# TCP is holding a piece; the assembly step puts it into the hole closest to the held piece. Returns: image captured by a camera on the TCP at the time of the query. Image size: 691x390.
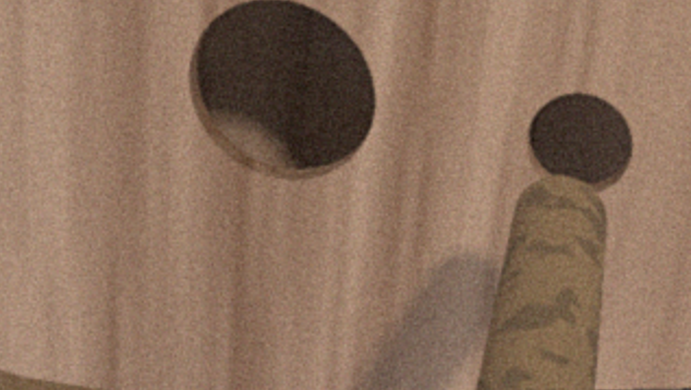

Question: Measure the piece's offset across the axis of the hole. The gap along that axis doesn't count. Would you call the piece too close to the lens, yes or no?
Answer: Yes
